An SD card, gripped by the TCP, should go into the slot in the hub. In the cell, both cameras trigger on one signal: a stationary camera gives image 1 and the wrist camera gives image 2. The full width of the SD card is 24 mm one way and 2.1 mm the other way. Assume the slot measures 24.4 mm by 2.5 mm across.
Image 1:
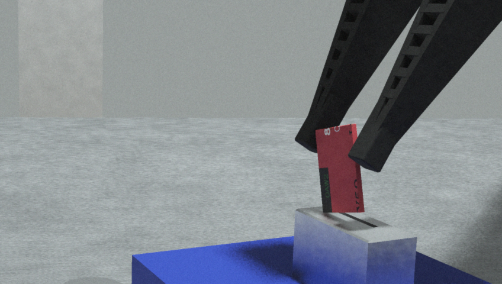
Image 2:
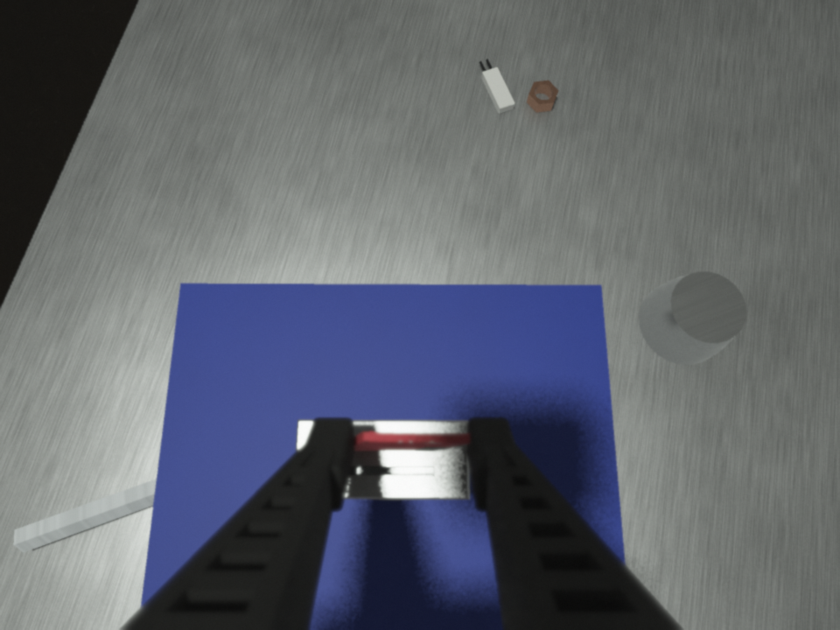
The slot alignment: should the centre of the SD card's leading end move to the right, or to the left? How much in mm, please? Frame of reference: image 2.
left, 0.2 mm
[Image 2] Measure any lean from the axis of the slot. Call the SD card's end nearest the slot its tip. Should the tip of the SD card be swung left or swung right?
It should be swung right.
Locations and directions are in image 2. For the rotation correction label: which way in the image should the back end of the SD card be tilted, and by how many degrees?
Left, 13.8°
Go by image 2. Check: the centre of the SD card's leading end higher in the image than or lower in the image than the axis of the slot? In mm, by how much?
higher, 6.2 mm
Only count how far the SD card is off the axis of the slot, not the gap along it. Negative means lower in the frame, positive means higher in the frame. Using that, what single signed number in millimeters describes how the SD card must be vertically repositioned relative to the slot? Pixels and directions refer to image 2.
-6.2 mm
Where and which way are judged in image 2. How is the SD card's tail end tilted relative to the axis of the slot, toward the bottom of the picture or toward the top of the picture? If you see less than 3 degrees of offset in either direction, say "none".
none
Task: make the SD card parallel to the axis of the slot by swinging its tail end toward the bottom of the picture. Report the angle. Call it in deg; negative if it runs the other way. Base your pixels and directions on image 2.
0.8
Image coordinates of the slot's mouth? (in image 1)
[356, 218]
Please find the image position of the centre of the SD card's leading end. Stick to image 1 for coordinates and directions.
[343, 212]
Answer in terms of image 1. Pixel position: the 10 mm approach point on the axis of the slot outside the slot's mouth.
[357, 192]
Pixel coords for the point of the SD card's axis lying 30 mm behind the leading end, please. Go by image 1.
[335, 132]
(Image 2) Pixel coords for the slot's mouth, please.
[389, 470]
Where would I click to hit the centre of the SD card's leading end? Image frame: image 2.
[390, 447]
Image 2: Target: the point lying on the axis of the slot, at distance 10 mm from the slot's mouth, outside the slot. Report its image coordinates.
[387, 470]
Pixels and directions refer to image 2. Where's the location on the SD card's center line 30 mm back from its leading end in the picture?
[416, 438]
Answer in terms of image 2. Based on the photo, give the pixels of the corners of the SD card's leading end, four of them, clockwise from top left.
[345, 442], [433, 443], [433, 451], [345, 450]
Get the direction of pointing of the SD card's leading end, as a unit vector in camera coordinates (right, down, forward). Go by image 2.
[-0.24, 0.28, 0.93]
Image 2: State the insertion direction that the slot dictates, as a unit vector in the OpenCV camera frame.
[0.00, 0.27, 0.96]
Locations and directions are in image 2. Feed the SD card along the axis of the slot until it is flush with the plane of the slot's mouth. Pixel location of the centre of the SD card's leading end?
[390, 447]
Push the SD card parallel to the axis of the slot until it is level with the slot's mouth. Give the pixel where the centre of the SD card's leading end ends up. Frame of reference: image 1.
[342, 220]
